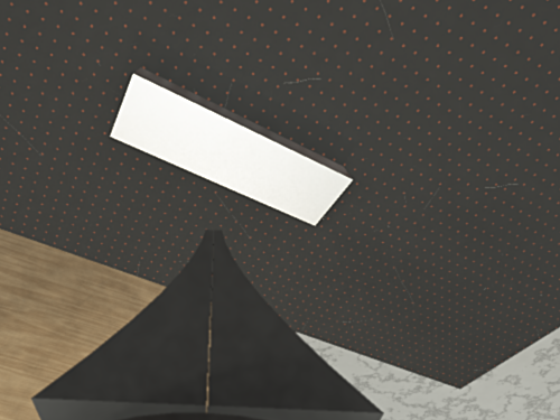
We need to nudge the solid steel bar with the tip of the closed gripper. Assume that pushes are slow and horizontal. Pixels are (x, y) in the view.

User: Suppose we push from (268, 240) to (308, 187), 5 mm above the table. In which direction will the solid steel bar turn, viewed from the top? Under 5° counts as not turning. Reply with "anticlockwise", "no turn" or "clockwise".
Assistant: anticlockwise
